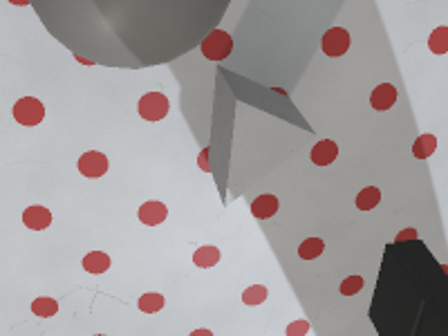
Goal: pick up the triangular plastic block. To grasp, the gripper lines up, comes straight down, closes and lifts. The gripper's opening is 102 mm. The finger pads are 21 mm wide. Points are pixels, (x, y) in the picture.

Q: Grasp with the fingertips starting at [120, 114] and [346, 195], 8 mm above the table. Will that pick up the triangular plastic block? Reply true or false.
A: true
